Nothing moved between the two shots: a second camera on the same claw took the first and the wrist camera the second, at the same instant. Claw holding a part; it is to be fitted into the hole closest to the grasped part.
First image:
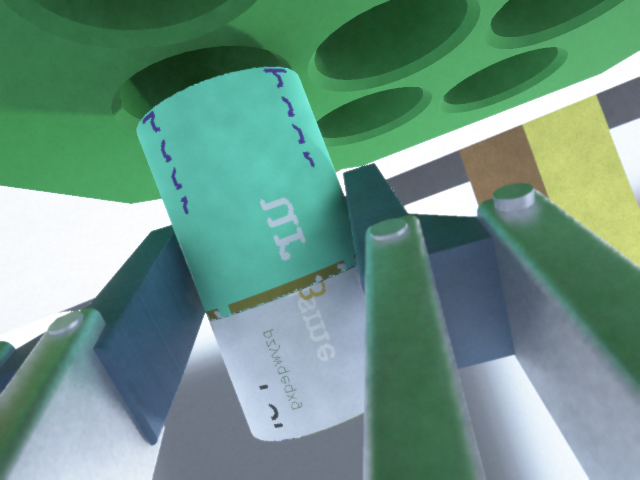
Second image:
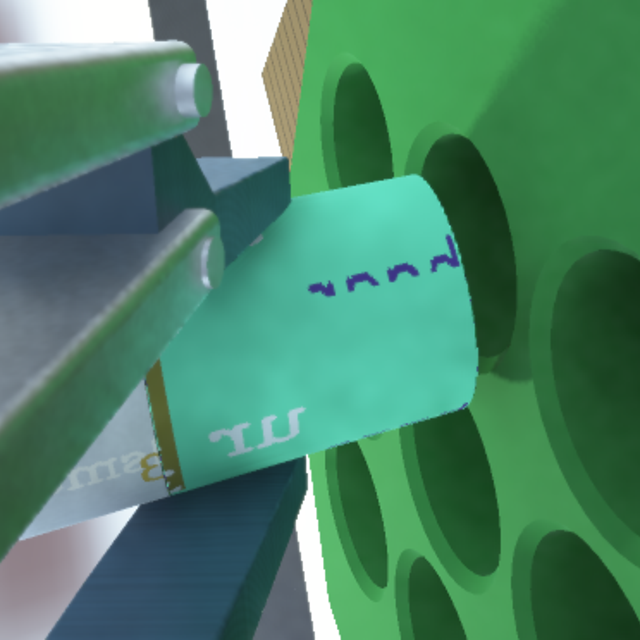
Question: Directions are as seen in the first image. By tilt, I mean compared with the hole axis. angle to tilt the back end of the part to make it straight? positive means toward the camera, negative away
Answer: +6.4°

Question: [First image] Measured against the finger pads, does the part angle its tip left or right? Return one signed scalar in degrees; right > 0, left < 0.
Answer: -4.9

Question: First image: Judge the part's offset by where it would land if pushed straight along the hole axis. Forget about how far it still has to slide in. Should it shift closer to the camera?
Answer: No

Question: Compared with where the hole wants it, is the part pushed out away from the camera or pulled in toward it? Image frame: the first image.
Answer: Pulled in

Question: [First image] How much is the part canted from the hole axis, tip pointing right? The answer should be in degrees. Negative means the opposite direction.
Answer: -5.3

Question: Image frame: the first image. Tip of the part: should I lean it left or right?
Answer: Right.

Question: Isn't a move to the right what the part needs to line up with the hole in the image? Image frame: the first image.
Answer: No

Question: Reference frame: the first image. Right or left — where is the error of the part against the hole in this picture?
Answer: Right
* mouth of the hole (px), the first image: (205, 97)
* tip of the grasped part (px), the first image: (219, 106)
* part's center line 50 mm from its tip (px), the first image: (311, 345)
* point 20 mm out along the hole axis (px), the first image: (231, 187)
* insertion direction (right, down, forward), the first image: [-0.28, -0.95, 0.13]
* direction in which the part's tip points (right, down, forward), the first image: [-0.36, -0.93, 0.00]
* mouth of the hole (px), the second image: (452, 247)
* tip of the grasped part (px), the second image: (436, 289)
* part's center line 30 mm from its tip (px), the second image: (214, 343)
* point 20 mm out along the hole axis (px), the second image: (322, 274)
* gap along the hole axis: 6 mm
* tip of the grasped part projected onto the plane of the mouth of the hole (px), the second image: (471, 281)
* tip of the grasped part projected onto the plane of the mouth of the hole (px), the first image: (212, 81)

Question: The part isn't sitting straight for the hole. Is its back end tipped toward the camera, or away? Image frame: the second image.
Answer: Away
